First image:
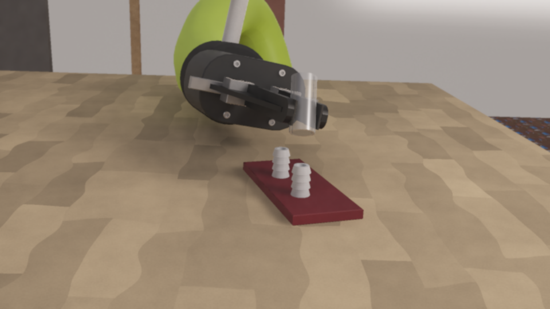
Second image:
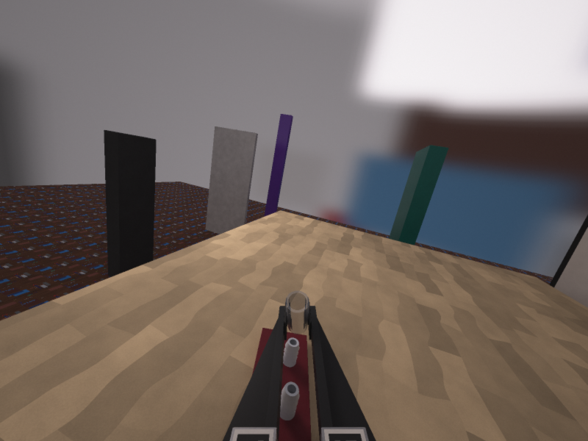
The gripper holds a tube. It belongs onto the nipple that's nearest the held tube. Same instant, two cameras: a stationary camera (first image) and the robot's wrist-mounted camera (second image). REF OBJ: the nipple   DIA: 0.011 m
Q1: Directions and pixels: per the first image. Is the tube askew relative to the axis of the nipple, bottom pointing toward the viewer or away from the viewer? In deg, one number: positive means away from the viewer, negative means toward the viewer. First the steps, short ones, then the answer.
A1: If it were straight, the tube would be seen about 76° from end-on
It's seen about 106° from end-on
Its top leans 106 - 76 = 30° away from the viewer, so its bottom points toward the viewer
Answer: -30
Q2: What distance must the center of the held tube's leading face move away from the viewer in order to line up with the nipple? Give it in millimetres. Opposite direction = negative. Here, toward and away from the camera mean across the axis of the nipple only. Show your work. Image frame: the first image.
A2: The first image: bottom at (302, 133), nipple at (301, 165)
The second image: bottom at (297, 324), nipple at (293, 342)
Let g be the gap along the axis, d the offset away from the first image's camera, and s the offset to the right in the first image
s ≈ -0.6 mm
In the first image it looks 18.0 mm out along the axis: 0.96 g + 0.29 d = 18.0
In the second image it looks 11.9 mm out along the axis: 0.73 g - 0.67 d + 0.15 s = 11.9
Solving: g = 18.2 mm, d = 1.9 mm
Answer: -1.9
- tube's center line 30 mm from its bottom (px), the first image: (304, 82)
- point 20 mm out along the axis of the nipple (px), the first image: (303, 130)
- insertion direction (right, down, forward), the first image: [-0.03, 0.96, 0.28]
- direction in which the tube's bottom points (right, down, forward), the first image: [-0.05, 0.97, -0.23]
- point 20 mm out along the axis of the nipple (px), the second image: (298, 320)
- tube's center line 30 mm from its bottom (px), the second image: (297, 303)
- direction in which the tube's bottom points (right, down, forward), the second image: [0.02, 0.74, 0.67]
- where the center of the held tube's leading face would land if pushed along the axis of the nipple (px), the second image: (293, 344)
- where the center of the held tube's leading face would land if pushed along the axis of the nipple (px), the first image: (300, 164)
